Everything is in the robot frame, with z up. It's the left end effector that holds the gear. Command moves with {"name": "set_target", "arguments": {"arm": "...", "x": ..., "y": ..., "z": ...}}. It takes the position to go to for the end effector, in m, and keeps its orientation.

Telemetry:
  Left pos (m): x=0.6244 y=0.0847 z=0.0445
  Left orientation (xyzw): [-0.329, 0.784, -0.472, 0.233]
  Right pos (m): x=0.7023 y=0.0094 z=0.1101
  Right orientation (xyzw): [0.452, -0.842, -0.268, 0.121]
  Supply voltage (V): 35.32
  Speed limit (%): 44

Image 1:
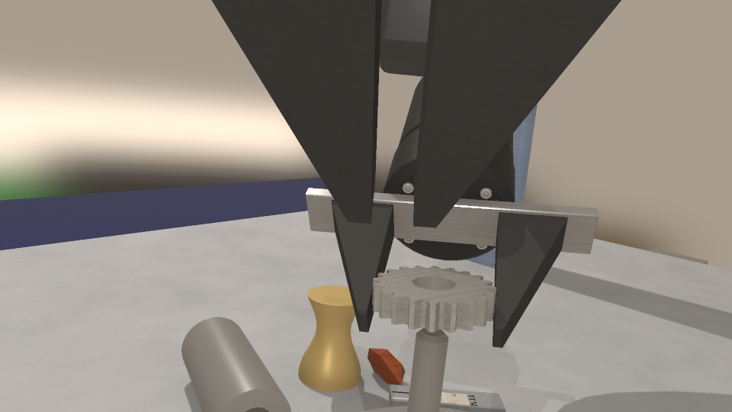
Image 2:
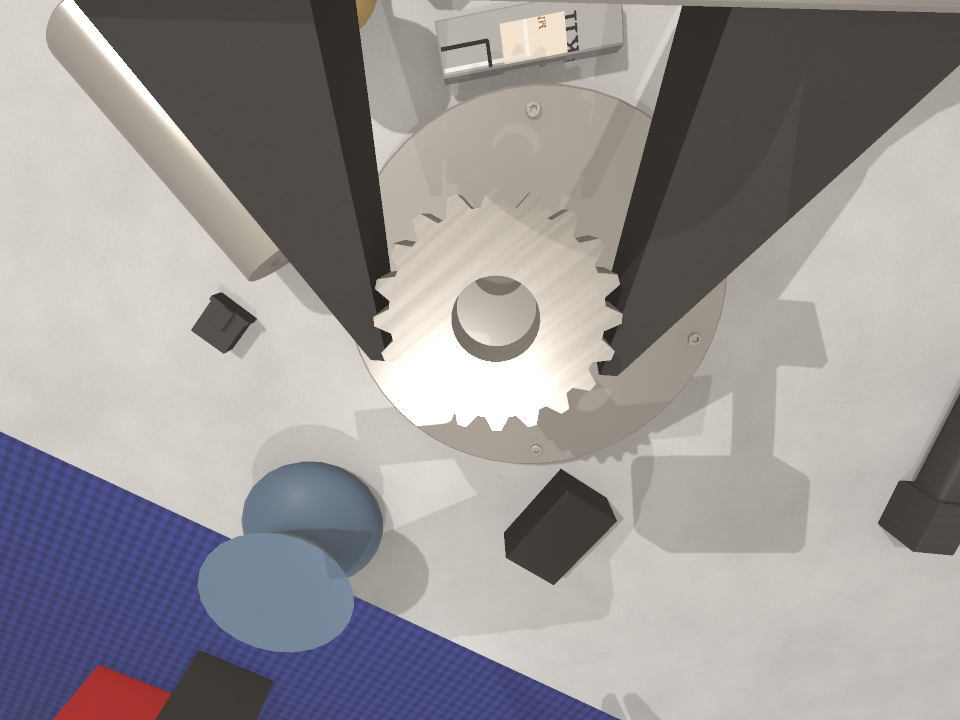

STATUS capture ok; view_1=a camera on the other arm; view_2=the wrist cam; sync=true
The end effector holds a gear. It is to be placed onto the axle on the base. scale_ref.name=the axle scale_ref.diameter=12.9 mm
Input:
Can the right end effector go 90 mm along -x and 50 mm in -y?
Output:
{"name": "set_target", "arguments": {"arm": "right", "x": 0.6123, "y": -0.0406, "z": 0.1101}}
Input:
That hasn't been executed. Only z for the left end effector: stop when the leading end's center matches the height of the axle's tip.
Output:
{"name": "set_target", "arguments": {"arm": "left", "x": 0.6244, "y": 0.0847, "z": 0.0328}}
